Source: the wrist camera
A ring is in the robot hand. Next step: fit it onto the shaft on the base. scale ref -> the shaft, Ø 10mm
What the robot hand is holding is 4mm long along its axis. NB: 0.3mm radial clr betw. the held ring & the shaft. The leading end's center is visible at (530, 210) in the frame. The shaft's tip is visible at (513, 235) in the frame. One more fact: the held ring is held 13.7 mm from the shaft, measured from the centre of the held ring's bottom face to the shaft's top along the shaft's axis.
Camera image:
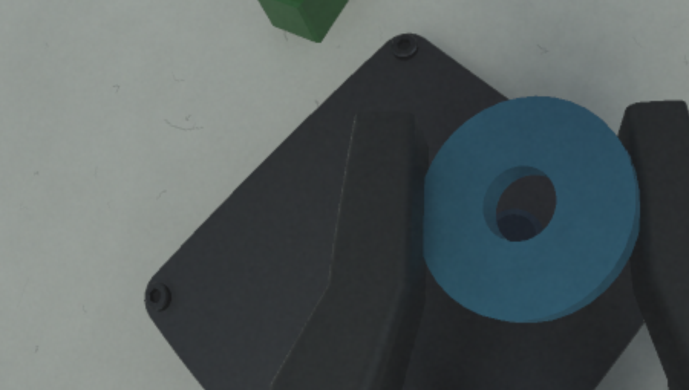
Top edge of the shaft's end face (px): (514, 214)
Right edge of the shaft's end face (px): (536, 236)
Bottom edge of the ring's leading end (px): (530, 322)
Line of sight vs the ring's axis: 26°
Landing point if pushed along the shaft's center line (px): (530, 234)
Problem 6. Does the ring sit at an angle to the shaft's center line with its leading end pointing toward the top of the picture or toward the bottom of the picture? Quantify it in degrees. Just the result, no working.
2° up
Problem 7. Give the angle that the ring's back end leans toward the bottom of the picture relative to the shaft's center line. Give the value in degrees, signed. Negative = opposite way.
2
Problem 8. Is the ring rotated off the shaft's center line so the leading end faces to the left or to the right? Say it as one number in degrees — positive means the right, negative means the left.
21
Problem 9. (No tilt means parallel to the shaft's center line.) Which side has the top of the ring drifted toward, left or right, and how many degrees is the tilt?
Left, 21°
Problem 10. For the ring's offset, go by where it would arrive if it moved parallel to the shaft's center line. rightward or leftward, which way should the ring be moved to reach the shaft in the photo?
leftward
